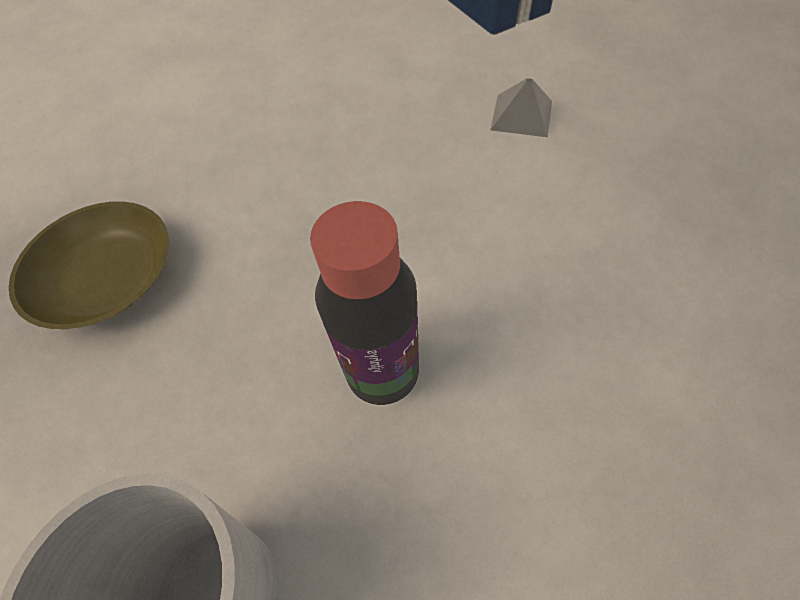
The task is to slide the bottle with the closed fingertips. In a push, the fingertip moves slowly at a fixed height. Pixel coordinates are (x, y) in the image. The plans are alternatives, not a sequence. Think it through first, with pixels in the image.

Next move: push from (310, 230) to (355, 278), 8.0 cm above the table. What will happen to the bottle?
Center of mass: (372, 324)
The push is 8.0 cm up, and the edge of the base is 1.9 cm past the center of mass.
Tipping takes table friction over about 0.2, and most tables have more.
Answer: It starts to tip over.

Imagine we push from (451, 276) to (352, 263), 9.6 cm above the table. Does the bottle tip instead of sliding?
Center of mass: (372, 324)
The push is 9.6 cm up, and the edge of the base is 1.9 cm past the center of mass.
Tipping takes table friction over about 0.2, and most tables have more.
Answer: Yes
